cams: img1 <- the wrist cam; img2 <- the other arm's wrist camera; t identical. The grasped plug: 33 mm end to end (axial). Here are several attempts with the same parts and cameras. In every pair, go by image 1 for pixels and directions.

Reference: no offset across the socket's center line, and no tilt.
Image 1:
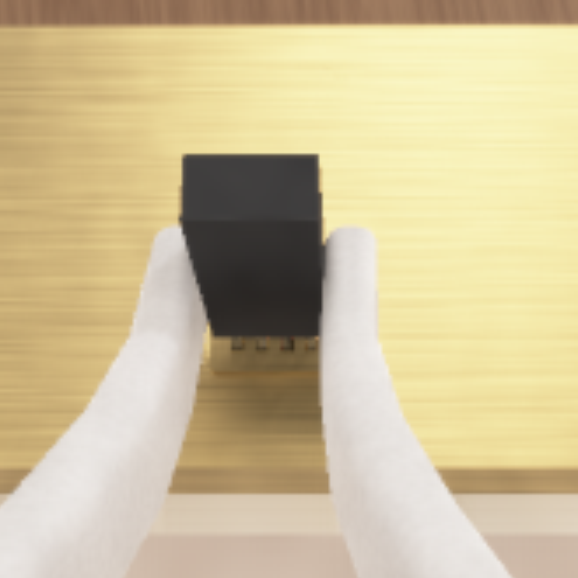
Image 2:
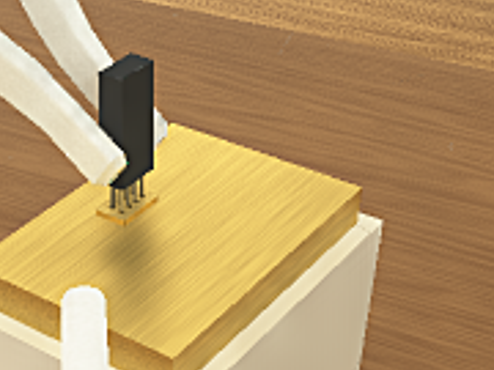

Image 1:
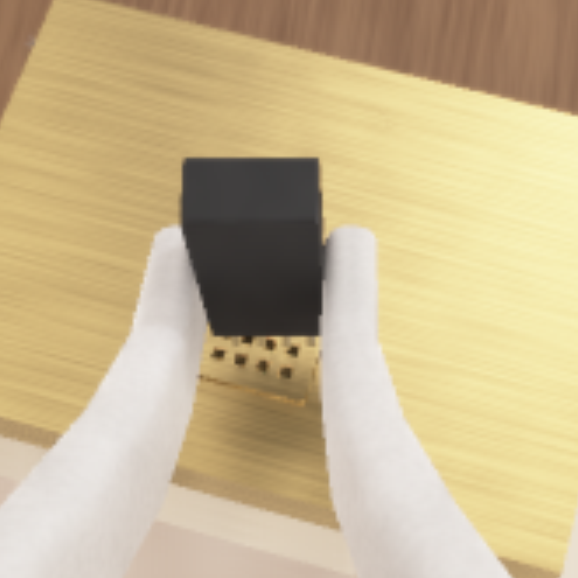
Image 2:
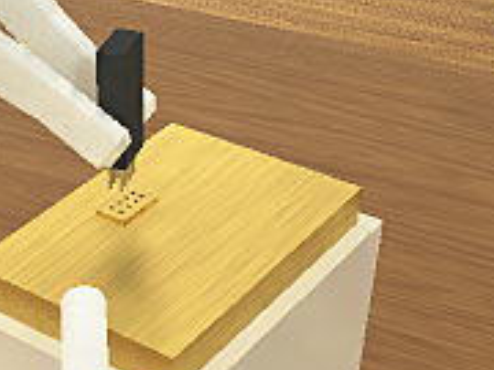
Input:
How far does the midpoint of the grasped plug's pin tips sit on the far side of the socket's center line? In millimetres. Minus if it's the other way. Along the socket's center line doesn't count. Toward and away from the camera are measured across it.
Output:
-0.7
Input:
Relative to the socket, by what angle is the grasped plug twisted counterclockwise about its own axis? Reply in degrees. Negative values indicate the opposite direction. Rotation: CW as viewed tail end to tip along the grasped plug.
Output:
16
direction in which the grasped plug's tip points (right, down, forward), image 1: [0.00, 0.38, 0.93]
